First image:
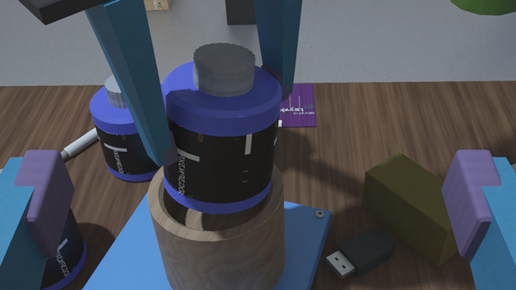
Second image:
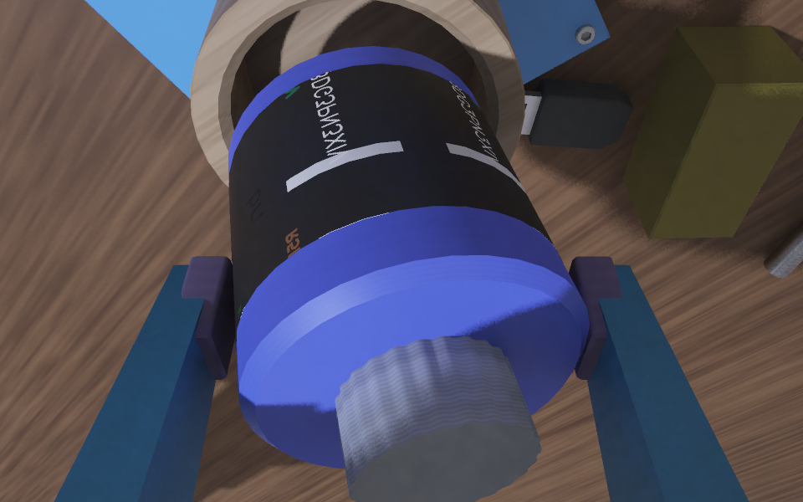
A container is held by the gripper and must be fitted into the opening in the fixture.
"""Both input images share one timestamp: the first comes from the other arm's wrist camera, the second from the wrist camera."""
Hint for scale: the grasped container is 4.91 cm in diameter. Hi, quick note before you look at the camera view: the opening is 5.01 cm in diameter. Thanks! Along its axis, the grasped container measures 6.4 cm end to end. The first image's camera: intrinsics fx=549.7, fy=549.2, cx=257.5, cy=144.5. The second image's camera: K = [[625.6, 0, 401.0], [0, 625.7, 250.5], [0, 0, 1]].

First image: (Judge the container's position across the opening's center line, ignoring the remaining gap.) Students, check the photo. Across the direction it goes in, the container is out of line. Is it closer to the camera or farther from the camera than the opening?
Closer
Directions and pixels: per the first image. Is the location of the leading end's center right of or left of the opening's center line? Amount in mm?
Right, 1 mm
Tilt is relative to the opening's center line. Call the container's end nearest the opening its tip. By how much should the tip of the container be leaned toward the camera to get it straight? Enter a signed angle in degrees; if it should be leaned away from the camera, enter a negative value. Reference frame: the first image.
-5°
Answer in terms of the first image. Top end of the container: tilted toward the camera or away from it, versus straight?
Away
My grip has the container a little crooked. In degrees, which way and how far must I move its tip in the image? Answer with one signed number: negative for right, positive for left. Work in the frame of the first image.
-8°
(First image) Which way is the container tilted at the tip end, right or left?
Left
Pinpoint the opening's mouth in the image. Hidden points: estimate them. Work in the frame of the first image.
(215, 187)
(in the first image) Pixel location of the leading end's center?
(217, 181)
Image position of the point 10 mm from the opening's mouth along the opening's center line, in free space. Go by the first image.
(213, 172)
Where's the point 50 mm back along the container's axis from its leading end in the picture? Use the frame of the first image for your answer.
(223, 85)
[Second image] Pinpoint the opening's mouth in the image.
(360, 128)
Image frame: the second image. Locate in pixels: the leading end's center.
(360, 159)
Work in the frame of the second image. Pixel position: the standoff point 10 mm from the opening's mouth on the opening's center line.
(360, 161)
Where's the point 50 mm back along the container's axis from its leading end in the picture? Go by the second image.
(421, 381)
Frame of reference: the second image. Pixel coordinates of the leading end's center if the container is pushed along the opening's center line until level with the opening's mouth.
(360, 140)
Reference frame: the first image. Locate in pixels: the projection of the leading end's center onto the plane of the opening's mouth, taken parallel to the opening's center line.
(218, 190)
